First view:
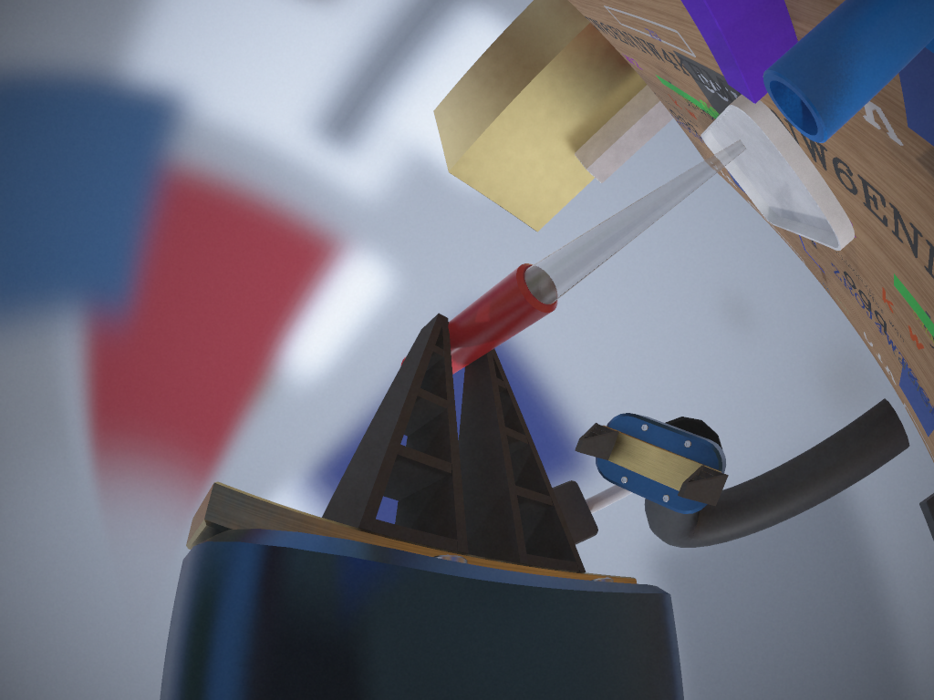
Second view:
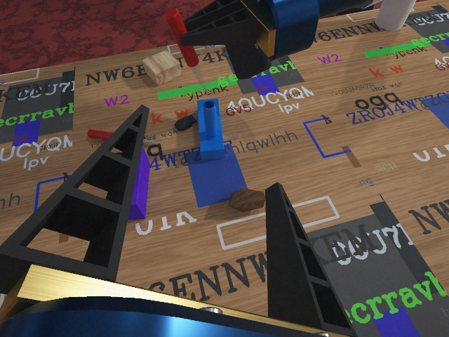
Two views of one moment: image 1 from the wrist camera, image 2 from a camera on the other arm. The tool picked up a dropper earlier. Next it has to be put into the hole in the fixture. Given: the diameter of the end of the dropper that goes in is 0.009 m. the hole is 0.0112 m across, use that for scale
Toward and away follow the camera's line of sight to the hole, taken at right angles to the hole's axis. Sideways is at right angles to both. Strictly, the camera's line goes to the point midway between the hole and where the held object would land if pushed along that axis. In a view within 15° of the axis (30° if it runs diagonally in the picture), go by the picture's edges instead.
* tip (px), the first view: (743, 144)
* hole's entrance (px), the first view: (793, 108)
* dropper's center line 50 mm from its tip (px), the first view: (539, 286)
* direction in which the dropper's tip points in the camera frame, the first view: [0.57, -0.38, -0.73]
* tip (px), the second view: (208, 96)
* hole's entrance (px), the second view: (209, 104)
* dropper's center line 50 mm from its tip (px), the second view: (193, 62)
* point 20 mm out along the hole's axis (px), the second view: (208, 90)
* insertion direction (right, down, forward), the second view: [0.02, 0.56, 0.83]
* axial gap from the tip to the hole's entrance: 11.9 mm
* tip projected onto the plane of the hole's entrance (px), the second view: (208, 104)
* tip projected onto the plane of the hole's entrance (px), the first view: (790, 102)
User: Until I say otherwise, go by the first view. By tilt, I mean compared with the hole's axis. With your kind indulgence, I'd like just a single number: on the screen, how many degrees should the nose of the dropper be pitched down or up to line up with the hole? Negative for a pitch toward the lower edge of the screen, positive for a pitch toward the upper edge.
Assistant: +6.3°
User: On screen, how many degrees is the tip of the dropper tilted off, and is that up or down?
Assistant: 6.3°, down
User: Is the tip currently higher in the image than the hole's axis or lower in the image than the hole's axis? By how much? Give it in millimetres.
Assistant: higher, 1.0 mm
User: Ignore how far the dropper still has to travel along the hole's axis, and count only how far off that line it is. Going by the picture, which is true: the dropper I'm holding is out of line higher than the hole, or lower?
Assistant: higher
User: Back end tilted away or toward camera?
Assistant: away
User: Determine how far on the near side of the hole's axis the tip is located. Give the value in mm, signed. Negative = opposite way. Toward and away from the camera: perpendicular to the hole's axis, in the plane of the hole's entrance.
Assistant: 0.8
